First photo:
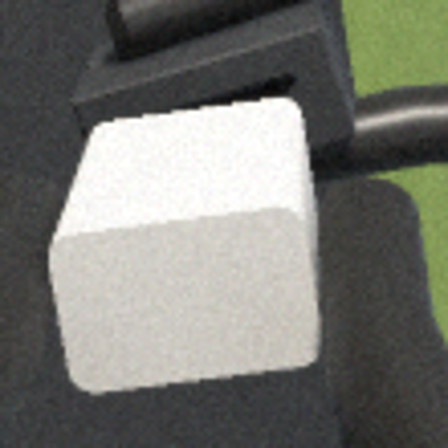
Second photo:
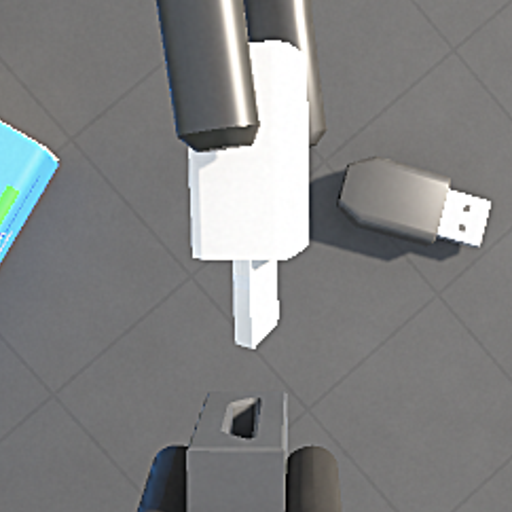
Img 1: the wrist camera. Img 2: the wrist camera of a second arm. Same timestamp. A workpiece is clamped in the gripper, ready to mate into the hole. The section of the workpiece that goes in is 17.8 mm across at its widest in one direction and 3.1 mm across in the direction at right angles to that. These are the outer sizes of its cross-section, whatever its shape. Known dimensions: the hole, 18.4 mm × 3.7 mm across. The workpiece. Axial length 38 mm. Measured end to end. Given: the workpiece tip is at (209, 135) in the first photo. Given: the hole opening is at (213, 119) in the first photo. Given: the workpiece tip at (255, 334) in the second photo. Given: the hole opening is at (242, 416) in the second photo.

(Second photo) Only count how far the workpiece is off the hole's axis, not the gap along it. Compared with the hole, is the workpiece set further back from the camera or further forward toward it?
Further forward

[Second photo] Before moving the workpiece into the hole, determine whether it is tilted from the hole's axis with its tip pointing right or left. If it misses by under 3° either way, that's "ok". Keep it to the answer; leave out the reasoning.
ok

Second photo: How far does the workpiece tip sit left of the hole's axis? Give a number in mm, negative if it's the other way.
-2.0

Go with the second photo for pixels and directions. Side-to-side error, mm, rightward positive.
2.0 mm

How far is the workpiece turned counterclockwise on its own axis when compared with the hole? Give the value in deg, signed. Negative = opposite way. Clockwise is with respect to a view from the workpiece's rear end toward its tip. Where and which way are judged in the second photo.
-9

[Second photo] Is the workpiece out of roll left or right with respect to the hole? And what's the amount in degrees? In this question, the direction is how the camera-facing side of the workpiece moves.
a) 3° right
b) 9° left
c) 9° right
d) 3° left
b
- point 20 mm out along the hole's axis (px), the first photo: (200, 184)
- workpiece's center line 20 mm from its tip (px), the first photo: (198, 211)
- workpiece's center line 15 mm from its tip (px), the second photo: (253, 226)
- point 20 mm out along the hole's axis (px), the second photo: (241, 278)
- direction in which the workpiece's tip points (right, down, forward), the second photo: [0.01, 0.98, 0.20]
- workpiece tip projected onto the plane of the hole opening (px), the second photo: (255, 418)
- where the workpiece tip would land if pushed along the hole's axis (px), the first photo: (216, 98)

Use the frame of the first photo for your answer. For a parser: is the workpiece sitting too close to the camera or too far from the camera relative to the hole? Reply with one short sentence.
It is too close to the camera.

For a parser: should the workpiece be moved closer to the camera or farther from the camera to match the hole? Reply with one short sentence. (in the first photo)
It should be moved farther from the camera.
